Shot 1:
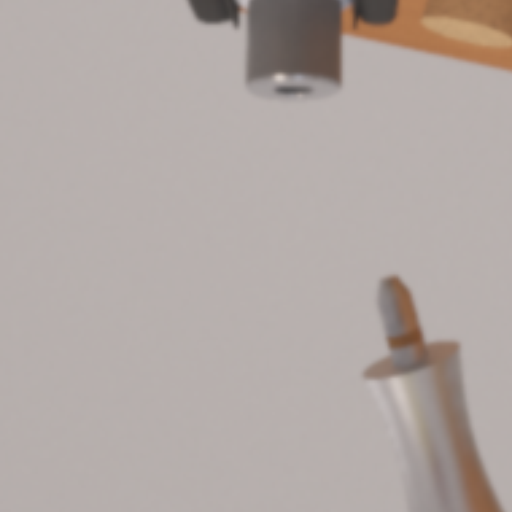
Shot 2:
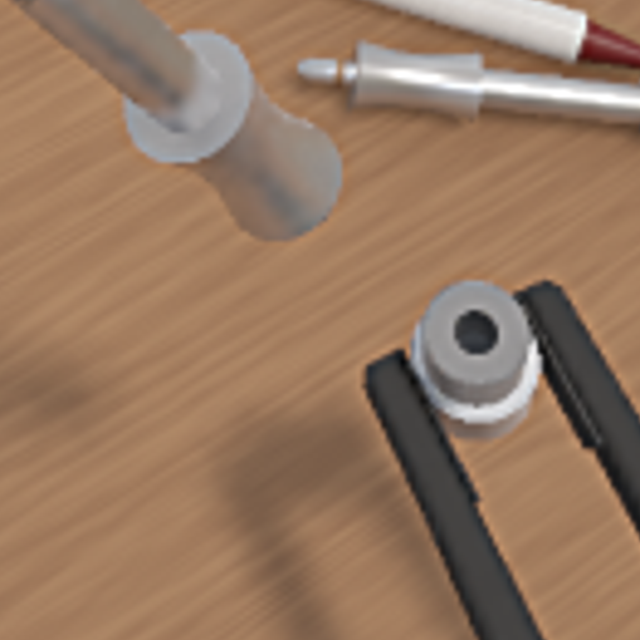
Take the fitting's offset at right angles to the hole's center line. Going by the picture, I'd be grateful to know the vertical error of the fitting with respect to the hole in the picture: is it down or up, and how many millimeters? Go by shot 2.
Up, 8.3 mm
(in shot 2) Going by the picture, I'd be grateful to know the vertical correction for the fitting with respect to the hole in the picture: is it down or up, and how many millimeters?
Down, 8.3 mm
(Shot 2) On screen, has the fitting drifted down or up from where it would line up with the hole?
Up
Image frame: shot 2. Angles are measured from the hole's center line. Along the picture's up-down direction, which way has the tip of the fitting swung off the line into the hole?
Downward
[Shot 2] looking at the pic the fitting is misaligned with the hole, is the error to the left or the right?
to the left
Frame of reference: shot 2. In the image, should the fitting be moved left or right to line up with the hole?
Right
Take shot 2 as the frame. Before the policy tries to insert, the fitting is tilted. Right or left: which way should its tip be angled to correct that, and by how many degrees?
Left, 17.8 degrees
